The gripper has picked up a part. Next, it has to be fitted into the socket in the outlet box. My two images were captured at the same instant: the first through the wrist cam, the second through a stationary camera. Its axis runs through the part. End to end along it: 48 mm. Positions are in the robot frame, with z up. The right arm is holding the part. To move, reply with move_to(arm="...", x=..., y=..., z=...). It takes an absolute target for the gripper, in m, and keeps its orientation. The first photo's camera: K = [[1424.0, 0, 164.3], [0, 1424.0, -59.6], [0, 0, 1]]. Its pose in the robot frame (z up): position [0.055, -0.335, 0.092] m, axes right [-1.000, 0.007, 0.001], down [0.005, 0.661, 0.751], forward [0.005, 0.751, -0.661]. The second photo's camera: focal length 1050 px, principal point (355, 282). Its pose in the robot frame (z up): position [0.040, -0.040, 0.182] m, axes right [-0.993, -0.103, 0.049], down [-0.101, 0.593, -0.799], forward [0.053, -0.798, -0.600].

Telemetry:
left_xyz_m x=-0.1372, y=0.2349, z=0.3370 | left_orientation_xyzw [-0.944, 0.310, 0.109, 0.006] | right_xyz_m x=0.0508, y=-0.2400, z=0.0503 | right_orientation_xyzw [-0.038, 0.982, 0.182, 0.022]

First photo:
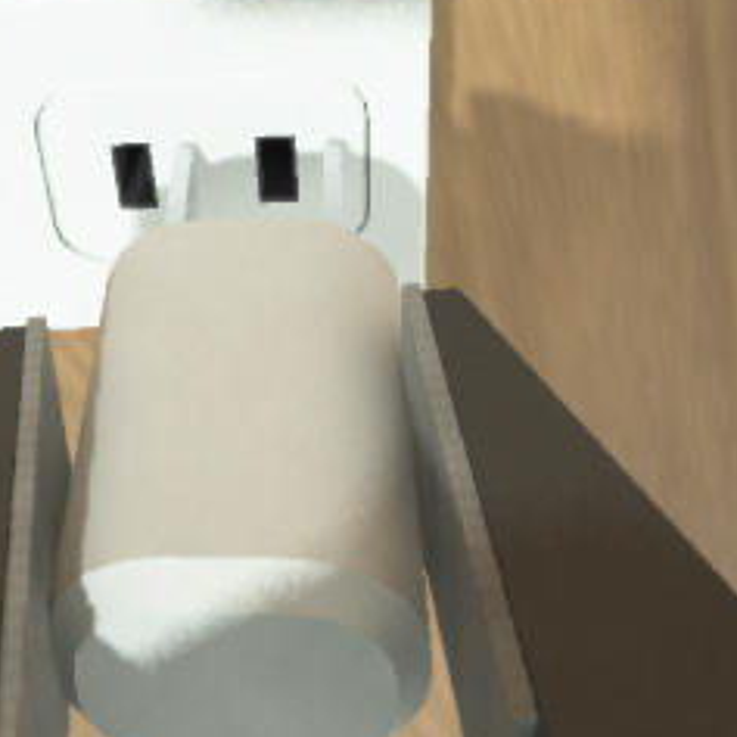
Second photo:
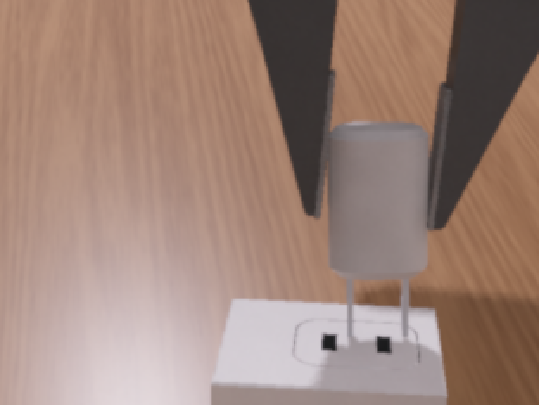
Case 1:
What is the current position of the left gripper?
x=-0.1372, y=0.2349, z=0.3370
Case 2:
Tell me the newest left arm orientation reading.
[-0.944, 0.310, 0.109, 0.006]
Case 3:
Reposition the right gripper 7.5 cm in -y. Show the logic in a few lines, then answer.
Now at x=0.0508, y=-0.2400, z=0.0503
Move by x=0.0000, y=-0.0750, z=0.0000
x: 0.0508 + 0.0000 = 0.0508
y: -0.2400 - 0.0750 = -0.3150
z: 0.0503 + 0.0000 = 0.0503
Answer: move_to(arm="right", x=0.0508, y=-0.3150, z=0.0503)
